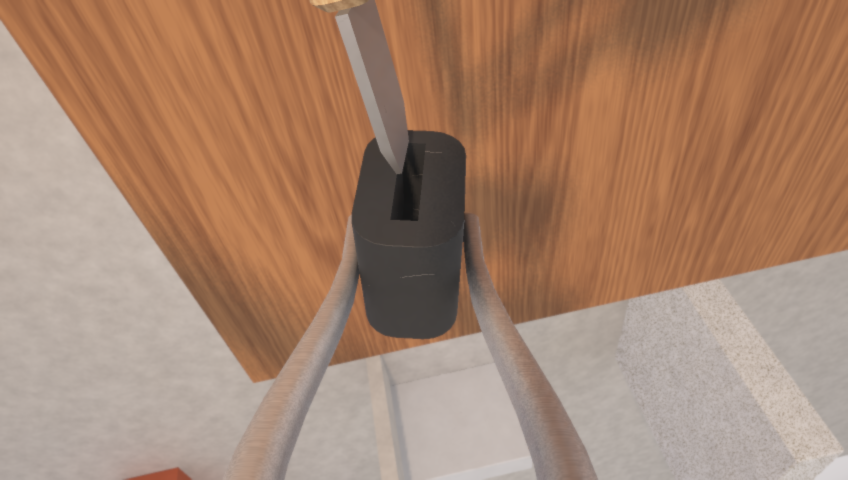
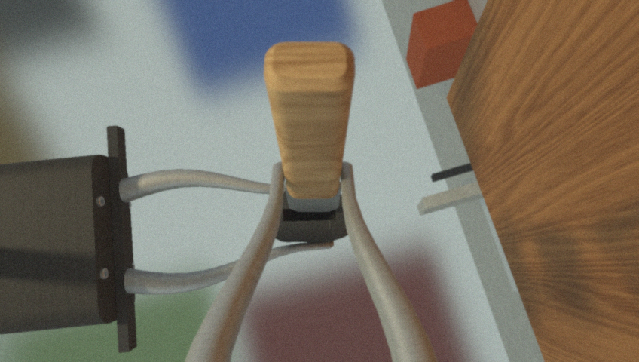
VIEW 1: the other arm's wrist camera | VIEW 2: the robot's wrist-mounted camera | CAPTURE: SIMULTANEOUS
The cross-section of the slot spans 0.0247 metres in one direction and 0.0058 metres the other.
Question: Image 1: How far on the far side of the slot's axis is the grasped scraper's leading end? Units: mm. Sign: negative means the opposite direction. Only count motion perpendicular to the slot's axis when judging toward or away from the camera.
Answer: 3.2
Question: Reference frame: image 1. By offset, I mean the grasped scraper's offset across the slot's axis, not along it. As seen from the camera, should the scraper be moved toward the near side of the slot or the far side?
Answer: near
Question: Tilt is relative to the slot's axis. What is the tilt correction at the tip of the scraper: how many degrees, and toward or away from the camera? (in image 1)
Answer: 12° away from the camera
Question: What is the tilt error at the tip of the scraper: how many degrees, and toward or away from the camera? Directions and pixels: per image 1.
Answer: 12° toward the camera
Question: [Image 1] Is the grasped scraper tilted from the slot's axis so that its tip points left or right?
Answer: Right
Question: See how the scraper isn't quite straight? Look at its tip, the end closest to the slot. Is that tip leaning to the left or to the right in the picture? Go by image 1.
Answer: Right
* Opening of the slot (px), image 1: (409, 179)
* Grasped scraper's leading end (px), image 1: (402, 156)
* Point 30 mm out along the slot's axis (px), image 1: (404, 58)
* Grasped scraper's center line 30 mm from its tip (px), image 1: (360, 21)
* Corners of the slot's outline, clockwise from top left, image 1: (401, 142), (425, 143), (418, 221), (390, 219)
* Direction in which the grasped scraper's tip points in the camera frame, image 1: [0.25, 0.75, 0.61]
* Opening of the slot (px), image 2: (309, 214)
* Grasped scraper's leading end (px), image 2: (313, 210)
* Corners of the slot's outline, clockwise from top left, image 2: (282, 208), (335, 207), (335, 220), (283, 221)
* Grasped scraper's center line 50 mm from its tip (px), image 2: (312, 169)
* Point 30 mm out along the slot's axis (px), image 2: (294, 212)
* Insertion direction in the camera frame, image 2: [0.17, 0.09, 0.98]
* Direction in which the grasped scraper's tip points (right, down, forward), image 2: [0.00, 0.34, 0.94]
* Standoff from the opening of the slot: 3.9 mm
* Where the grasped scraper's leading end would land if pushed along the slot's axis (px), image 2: (315, 210)
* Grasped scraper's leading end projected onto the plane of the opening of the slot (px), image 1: (403, 169)
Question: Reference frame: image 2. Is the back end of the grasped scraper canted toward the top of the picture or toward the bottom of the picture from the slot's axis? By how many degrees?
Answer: Up, 15°
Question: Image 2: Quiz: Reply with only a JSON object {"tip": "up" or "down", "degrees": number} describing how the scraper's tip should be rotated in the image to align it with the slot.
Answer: {"tip": "up", "degrees": 15}
